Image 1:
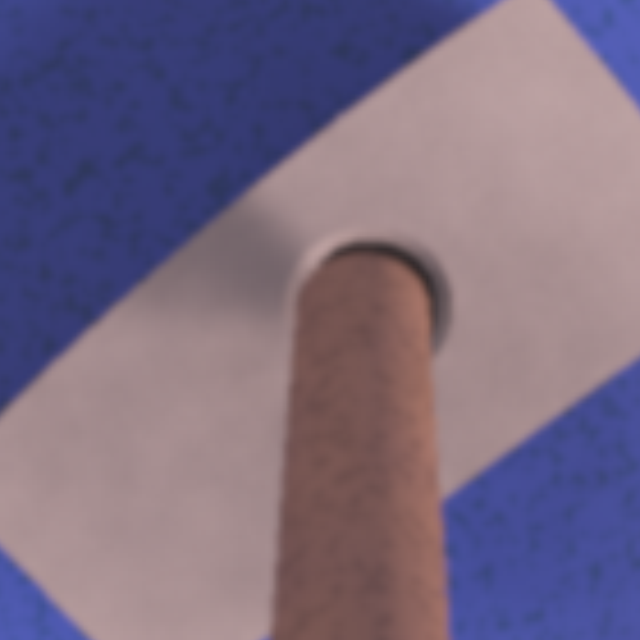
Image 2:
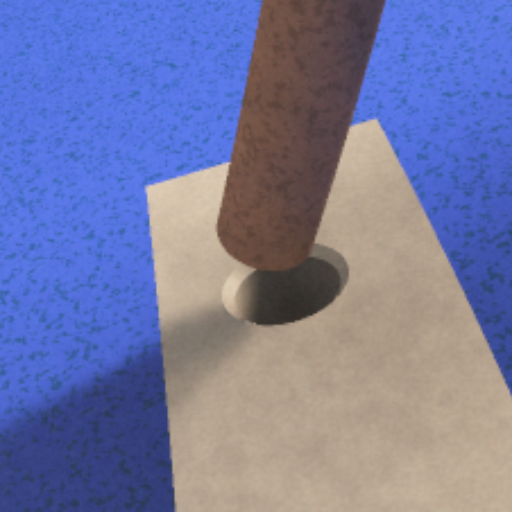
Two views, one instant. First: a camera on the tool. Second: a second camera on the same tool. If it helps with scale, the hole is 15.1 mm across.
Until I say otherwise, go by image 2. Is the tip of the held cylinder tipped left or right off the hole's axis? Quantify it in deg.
21.0° left
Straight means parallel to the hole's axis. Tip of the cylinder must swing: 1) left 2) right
2
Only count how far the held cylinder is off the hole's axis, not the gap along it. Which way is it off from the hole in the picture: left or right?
Left
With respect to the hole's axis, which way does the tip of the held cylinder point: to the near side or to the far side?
Far side
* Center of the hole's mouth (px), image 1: (369, 307)
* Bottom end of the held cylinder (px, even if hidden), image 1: (361, 306)
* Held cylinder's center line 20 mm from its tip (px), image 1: (360, 420)
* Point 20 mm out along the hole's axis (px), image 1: (366, 320)
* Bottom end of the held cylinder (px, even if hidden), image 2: (264, 235)
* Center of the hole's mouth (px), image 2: (285, 282)
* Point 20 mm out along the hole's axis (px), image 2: (249, 159)
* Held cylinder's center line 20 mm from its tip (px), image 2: (293, 125)
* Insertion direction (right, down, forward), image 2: [0.36, 0.80, 0.48]
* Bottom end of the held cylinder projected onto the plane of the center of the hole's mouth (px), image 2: (278, 284)
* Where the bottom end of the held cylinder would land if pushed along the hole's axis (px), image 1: (363, 301)
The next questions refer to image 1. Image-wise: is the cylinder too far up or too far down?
Too far up
